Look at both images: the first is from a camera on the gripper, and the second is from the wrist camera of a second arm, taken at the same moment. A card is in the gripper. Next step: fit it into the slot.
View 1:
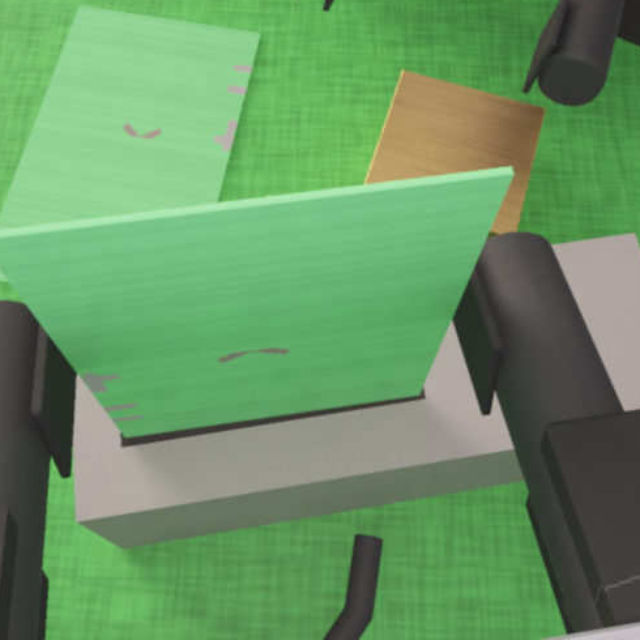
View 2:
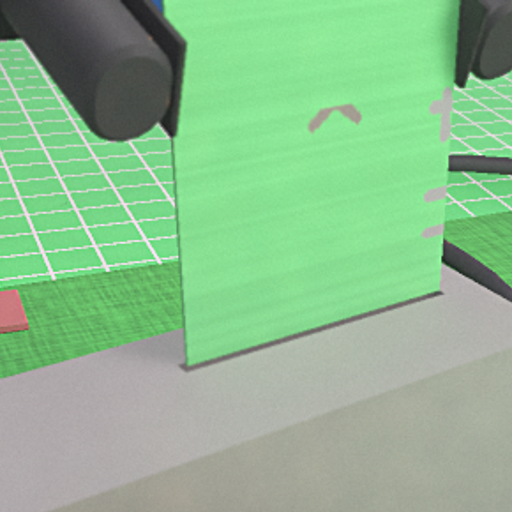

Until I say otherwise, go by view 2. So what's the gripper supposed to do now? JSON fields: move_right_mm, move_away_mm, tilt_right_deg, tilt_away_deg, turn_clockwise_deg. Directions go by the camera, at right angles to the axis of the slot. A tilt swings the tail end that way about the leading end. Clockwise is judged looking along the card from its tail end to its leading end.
{"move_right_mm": -0.1, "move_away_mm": 0.0, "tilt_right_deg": 0, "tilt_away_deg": 1, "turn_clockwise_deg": -1}
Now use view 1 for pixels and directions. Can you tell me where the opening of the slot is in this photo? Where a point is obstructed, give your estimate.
(274, 414)
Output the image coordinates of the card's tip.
(274, 414)
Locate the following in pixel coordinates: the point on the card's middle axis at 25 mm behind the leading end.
(270, 375)
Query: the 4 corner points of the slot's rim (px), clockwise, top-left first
(120, 431), (422, 383), (426, 398), (121, 447)
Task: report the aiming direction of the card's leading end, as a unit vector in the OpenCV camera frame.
[-0.02, 0.48, 0.88]
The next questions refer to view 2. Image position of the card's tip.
(321, 325)
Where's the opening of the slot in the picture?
(320, 326)
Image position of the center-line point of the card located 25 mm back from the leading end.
(322, 194)
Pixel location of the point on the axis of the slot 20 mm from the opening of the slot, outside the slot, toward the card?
(321, 223)
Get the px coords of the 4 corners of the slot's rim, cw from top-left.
(177, 365), (435, 287), (445, 293), (185, 372)
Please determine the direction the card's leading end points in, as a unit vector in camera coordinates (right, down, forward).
[-0.06, 0.84, 0.54]
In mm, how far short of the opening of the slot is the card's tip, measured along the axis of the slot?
0.4 mm
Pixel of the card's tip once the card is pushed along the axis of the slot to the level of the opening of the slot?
(321, 326)
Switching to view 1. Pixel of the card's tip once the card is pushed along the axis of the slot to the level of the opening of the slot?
(274, 414)
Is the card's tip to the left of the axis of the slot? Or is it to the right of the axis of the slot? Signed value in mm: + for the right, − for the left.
-0.1
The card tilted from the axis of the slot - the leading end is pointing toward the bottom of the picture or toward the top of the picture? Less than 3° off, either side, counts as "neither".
neither
